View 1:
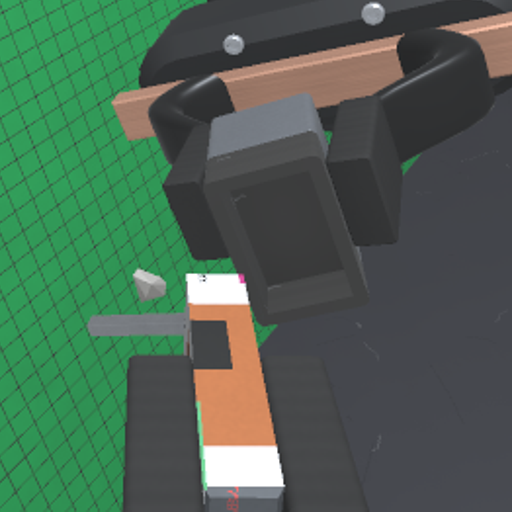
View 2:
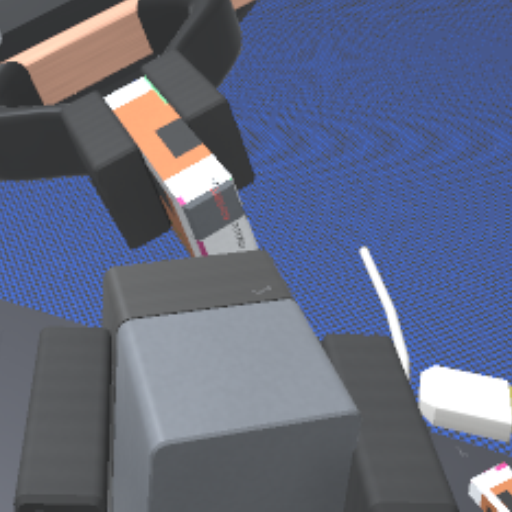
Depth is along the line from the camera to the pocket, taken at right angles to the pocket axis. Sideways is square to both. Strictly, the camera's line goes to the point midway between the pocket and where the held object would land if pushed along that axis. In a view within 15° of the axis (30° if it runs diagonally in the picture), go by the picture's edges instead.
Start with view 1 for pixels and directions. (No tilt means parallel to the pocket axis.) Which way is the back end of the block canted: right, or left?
It's canted right.
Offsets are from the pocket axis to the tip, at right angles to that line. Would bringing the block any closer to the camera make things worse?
No
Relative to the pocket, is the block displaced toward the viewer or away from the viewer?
Away from the viewer
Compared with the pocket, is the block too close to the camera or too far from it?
Too far
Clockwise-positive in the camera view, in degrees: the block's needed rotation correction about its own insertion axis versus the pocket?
-22°
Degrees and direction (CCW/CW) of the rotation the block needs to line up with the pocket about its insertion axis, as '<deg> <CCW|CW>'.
22 CCW
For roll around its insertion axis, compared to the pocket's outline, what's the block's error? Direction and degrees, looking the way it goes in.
Clockwise 22°
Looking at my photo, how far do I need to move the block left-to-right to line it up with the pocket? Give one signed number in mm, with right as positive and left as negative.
+12 mm
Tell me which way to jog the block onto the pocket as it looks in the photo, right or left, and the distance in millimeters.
Right, 12 millimeters
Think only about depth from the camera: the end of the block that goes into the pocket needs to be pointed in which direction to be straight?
Toward the camera
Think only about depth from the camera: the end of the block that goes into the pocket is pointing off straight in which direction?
Away from the camera
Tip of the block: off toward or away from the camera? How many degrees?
Away, 2°
